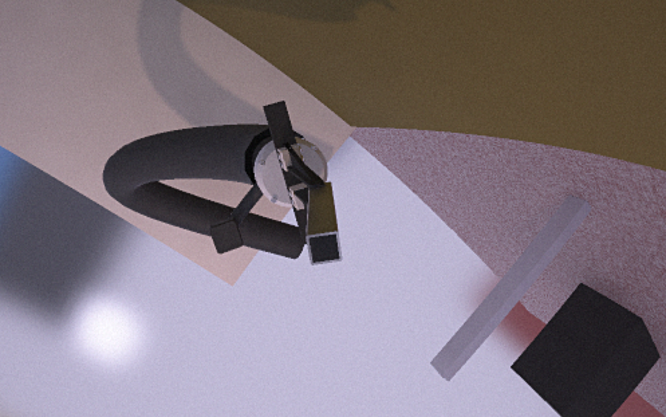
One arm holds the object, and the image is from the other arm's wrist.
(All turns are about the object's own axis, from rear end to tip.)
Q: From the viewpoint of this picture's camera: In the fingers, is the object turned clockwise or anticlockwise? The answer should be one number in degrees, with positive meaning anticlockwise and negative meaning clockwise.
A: -5
